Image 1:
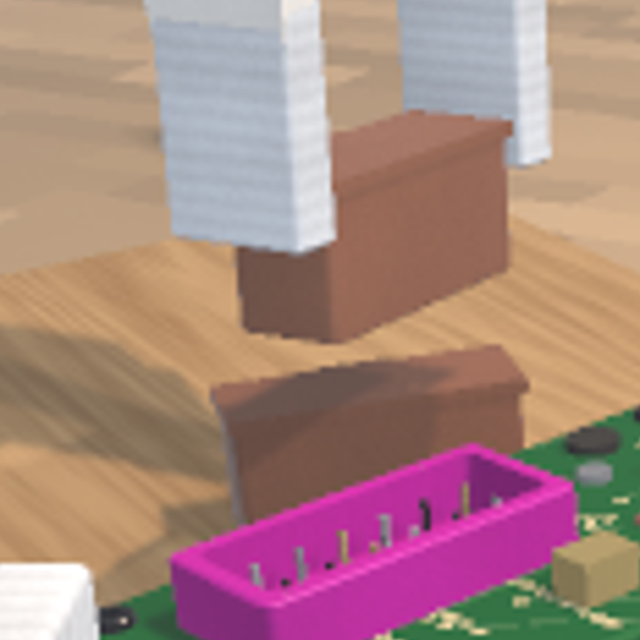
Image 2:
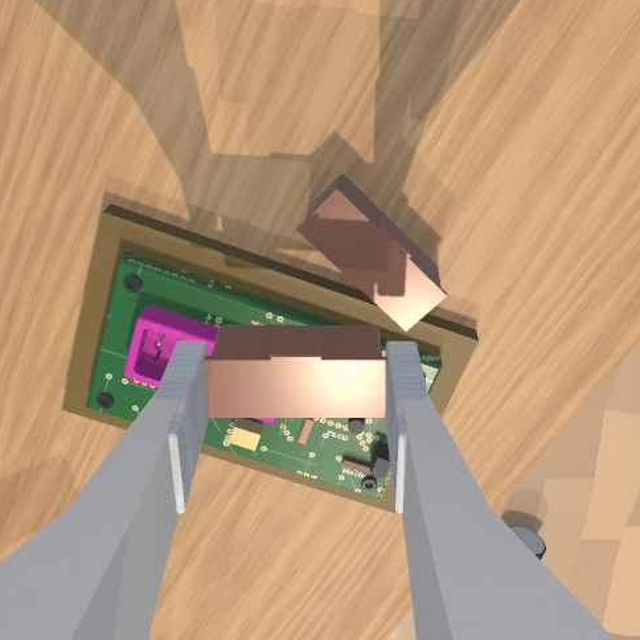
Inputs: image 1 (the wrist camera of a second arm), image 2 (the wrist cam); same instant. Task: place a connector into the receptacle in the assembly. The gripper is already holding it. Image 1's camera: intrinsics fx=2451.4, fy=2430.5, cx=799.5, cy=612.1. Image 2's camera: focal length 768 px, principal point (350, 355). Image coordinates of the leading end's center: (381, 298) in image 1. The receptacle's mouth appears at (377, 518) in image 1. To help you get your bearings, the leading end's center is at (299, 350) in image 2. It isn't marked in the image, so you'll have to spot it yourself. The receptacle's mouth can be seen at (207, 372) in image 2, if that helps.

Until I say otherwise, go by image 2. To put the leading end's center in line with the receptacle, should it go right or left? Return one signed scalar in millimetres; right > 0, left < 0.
-21
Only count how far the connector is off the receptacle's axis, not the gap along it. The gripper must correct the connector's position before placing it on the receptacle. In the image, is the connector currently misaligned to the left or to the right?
To the right
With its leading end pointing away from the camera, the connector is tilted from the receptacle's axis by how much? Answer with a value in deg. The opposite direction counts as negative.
1.4
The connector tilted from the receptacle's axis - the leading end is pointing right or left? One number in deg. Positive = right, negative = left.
-3.5
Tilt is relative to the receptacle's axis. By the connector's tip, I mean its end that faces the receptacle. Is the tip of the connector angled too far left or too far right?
Too far left
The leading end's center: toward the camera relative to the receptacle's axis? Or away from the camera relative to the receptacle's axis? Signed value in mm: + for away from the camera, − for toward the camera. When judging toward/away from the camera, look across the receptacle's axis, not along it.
-24
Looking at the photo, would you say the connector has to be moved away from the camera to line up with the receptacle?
Yes
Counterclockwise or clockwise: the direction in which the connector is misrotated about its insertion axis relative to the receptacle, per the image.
counterclockwise
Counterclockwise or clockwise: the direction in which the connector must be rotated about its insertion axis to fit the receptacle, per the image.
clockwise
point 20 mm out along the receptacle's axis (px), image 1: (359, 355)
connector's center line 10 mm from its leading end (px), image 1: (376, 219)
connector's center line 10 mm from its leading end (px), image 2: (298, 370)
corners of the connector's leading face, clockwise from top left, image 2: (218, 324), (379, 324), (377, 376), (222, 376)
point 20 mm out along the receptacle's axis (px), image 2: (191, 411)
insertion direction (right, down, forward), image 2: [0.04, -0.46, 0.88]
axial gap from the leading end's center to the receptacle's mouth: 16 mm
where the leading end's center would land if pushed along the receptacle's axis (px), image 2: (305, 323)
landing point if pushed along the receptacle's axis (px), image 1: (393, 416)
